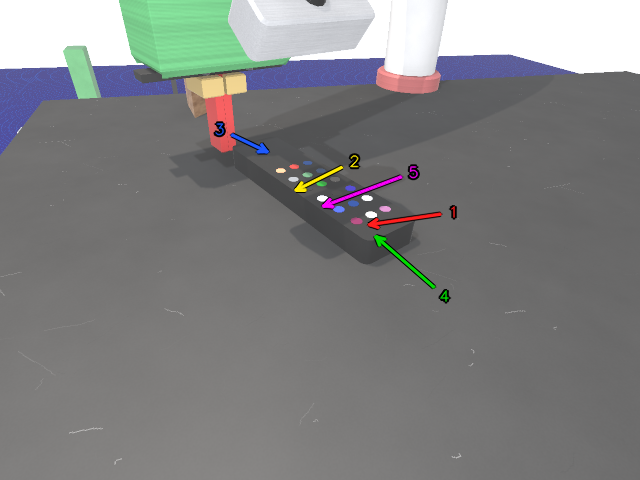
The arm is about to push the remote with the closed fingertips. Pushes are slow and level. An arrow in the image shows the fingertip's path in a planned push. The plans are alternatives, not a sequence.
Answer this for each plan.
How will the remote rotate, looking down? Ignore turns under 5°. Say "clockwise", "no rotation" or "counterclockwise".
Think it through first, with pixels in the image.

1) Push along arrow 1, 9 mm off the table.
Center of mass: (310, 187)
Path: (439, 214) to (369, 224)
Looking along the push, its line passes 54 mm left of the center of mass.
Pushing on the left turns it clockwise.
Answer: clockwise

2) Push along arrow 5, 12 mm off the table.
Center of mass: (310, 187)
Path: (400, 177) to (323, 205)
Looking along the push, its line passes 29 mm left of the center of mass.
Pushing on the left turns it clockwise.
Answer: clockwise
